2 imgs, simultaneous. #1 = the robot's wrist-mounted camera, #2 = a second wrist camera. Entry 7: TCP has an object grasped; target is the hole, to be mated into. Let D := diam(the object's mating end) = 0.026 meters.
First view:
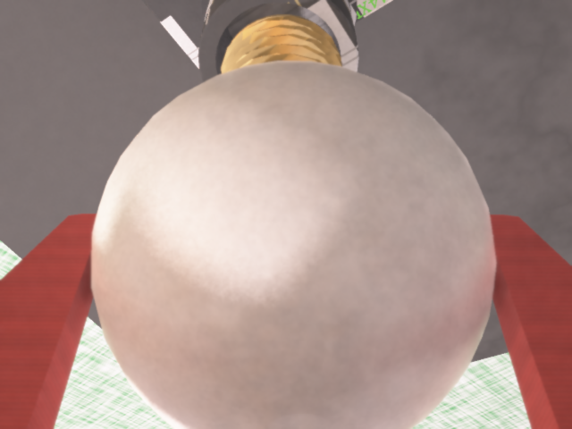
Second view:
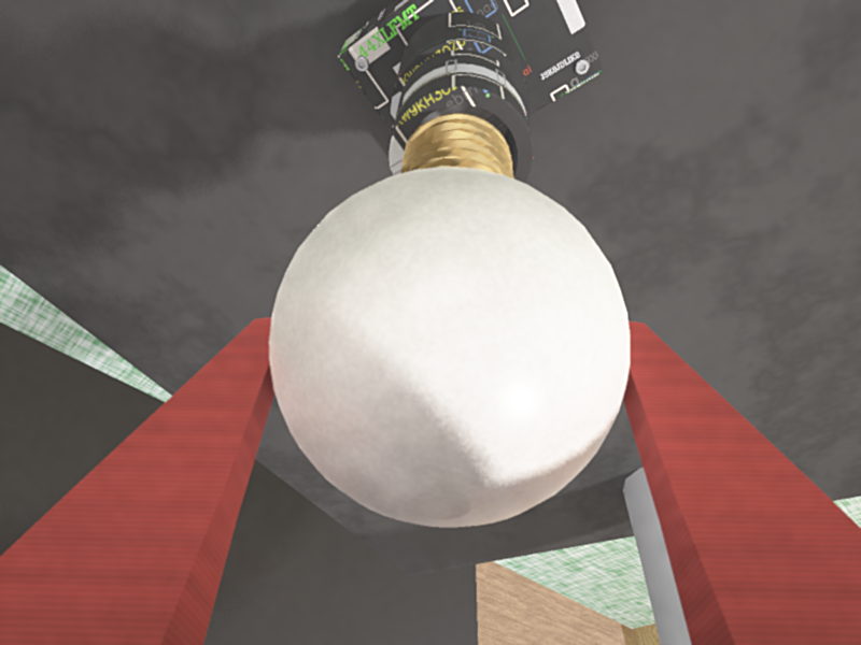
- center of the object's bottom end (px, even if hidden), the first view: (282, 70)
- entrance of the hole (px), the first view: (278, 63)
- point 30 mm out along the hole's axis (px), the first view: (276, 144)
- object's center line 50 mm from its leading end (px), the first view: (289, 222)
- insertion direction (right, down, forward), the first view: [0.01, -0.67, 0.74]
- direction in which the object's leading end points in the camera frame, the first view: [-0.01, -0.64, 0.76]
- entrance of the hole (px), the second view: (461, 162)
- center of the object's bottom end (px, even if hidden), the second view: (457, 164)
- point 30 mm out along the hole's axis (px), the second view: (462, 231)
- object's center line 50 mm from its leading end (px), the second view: (449, 309)
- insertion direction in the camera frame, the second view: [0.03, -0.68, 0.73]
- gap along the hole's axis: 2.0 mm
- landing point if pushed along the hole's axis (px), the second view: (457, 160)
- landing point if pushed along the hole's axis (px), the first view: (282, 65)
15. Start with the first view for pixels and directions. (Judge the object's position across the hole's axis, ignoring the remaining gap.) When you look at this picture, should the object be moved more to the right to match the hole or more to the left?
left
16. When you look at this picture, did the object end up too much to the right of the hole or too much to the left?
right
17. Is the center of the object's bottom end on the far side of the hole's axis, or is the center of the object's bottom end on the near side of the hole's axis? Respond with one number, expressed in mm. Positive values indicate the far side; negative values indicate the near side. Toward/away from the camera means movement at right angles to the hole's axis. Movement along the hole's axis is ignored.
0.4
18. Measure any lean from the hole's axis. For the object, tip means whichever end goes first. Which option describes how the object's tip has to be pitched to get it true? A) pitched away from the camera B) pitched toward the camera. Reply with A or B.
B
